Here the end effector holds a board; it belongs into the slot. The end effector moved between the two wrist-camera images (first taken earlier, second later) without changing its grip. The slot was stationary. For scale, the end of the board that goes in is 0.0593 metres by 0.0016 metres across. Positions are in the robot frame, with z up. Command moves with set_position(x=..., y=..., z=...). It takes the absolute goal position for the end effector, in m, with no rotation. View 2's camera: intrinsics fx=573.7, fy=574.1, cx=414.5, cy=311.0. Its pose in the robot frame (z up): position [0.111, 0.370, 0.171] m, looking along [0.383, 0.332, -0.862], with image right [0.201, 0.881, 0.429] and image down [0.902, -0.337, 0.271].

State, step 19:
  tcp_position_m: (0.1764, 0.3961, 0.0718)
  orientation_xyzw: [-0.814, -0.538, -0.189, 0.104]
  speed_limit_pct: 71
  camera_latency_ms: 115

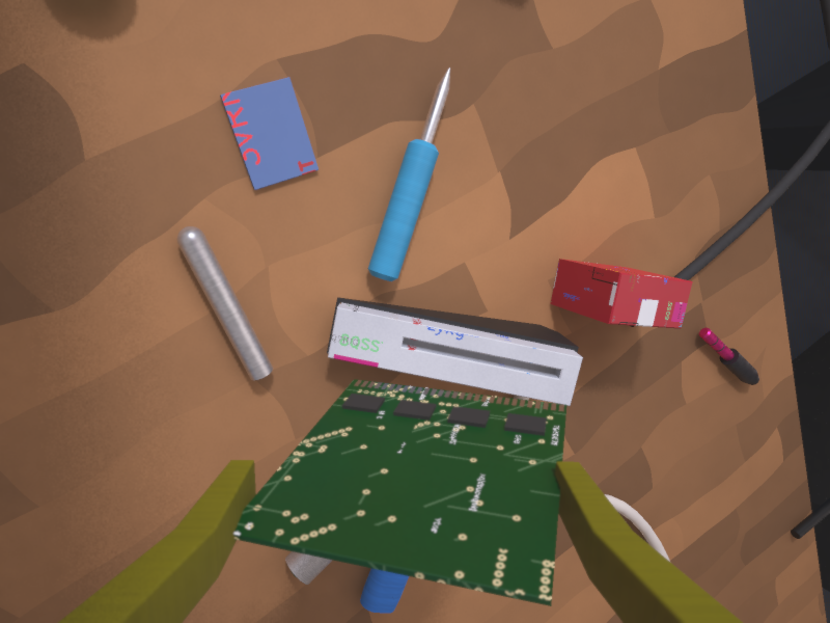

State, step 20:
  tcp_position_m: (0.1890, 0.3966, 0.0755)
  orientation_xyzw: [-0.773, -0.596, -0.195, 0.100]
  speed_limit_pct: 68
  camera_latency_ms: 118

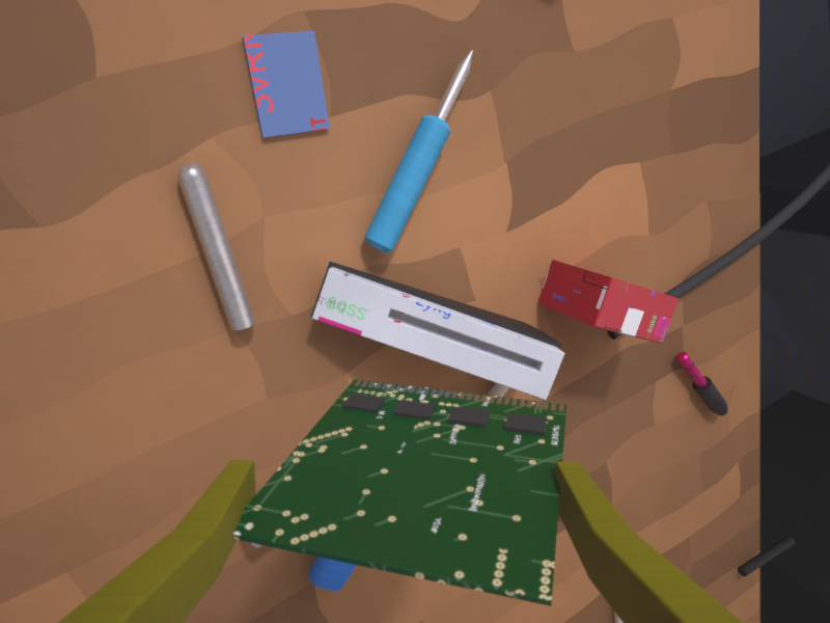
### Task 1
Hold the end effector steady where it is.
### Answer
set_position(x=0.1890, y=0.3966, z=0.0755)

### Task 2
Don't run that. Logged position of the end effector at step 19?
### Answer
(0.1764, 0.3961, 0.0718)

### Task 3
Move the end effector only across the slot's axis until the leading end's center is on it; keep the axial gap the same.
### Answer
set_position(x=0.1882, y=0.4066, z=0.0791)
